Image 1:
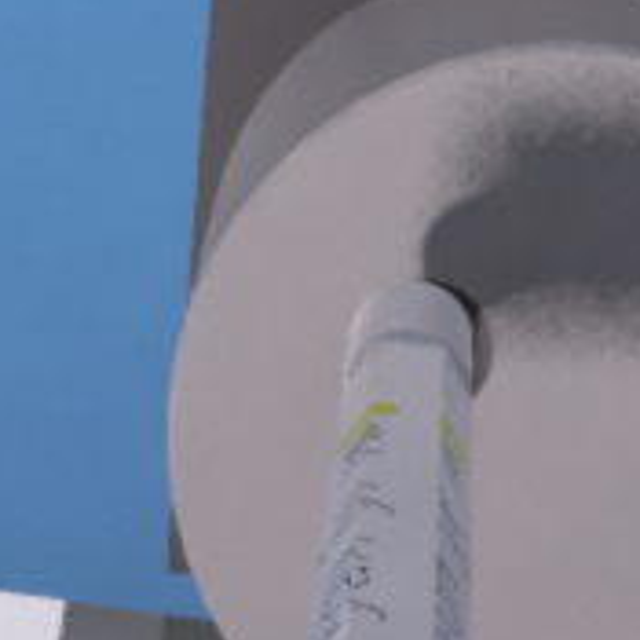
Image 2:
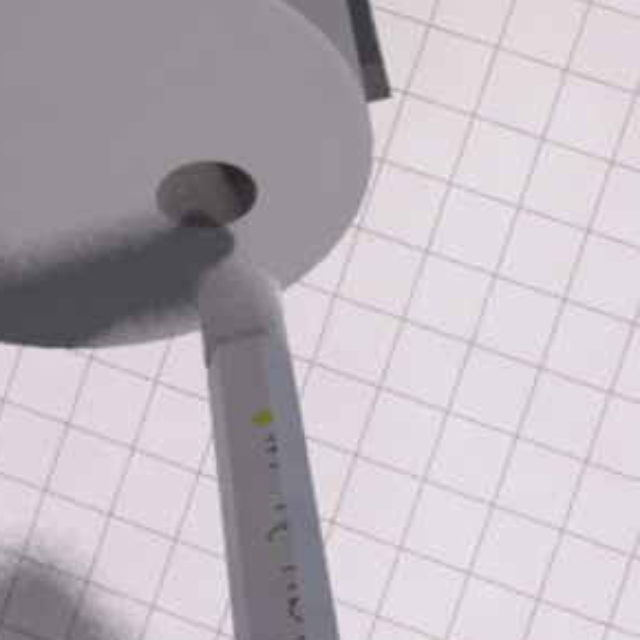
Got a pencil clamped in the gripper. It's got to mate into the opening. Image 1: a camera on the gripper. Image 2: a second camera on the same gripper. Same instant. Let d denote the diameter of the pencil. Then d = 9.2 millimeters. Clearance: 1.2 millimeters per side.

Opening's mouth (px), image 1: [422, 349]
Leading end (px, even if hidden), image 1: [412, 332]
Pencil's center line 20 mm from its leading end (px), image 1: [402, 460]
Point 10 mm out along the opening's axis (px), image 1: [427, 395]
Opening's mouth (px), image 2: [206, 195]
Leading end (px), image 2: [238, 288]
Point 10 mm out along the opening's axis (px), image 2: [212, 264]
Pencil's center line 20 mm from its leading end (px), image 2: [258, 434]
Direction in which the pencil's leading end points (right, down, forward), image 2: [-0.16, -0.68, 0.72]
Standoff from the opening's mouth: 10 mm
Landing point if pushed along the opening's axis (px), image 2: [231, 218]
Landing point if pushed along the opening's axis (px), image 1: [408, 289]
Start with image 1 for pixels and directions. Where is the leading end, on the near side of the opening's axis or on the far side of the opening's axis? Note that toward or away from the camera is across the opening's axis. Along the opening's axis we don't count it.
Near side
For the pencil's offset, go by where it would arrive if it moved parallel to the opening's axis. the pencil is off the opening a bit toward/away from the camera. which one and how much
toward, 5 mm
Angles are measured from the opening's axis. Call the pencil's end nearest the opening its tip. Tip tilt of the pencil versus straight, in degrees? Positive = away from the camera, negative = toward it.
-5°
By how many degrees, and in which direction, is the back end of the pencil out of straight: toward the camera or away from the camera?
5°, away from the camera
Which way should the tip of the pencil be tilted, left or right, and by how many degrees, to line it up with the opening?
Left, 4 degrees
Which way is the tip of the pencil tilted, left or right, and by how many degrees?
Right, 4 degrees
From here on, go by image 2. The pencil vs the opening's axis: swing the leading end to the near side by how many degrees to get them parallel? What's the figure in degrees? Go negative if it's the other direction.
6
